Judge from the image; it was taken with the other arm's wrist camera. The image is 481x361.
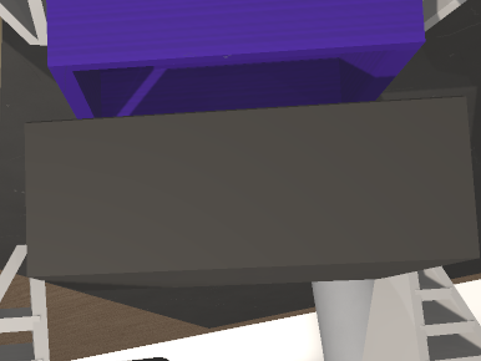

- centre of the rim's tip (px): [225, 98]
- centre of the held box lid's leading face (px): [229, 150]
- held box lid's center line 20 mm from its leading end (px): [235, 273]
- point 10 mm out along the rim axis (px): [228, 158]
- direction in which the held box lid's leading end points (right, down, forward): [-0.04, -1.00, 0.08]
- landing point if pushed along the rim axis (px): [227, 98]
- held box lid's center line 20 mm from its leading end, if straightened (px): [235, 273]
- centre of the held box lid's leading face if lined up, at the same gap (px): [227, 151]

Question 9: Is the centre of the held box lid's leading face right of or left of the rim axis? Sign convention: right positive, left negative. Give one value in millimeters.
0

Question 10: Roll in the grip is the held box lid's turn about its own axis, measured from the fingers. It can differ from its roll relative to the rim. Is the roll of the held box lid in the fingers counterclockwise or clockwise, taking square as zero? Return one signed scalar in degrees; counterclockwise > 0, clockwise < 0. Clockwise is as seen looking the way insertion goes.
+18

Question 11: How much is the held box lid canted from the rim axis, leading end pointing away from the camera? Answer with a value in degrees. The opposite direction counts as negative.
0

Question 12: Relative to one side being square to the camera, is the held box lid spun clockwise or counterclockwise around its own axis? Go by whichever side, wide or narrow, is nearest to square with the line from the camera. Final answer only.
clockwise
